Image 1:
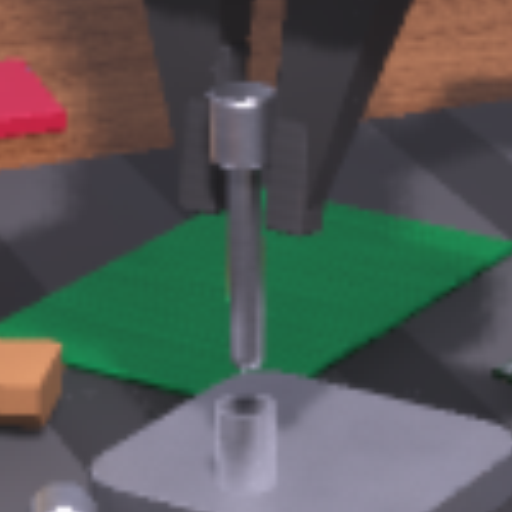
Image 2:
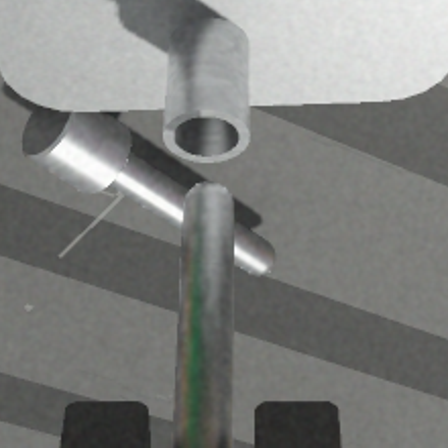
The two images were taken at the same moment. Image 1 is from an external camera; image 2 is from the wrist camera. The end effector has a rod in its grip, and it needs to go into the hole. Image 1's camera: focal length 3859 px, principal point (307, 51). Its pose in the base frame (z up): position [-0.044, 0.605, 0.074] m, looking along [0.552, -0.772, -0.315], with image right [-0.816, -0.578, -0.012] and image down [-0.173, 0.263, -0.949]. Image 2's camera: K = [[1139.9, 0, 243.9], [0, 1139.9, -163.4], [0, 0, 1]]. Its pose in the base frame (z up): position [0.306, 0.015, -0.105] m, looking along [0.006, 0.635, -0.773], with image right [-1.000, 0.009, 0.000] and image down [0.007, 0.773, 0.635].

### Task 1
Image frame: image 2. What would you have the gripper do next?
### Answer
It's lined up and straight, so guide it straight in.
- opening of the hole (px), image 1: (245, 405)
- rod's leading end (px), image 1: (247, 369)
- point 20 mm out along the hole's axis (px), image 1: (243, 294)
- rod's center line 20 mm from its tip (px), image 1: (245, 258)
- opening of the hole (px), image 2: (206, 136)
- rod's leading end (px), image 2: (209, 185)
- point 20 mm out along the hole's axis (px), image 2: (201, 298)
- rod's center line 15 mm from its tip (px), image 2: (206, 313)
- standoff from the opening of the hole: 6.6 mm
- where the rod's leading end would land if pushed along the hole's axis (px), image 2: (210, 136)
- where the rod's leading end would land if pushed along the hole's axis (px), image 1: (248, 406)
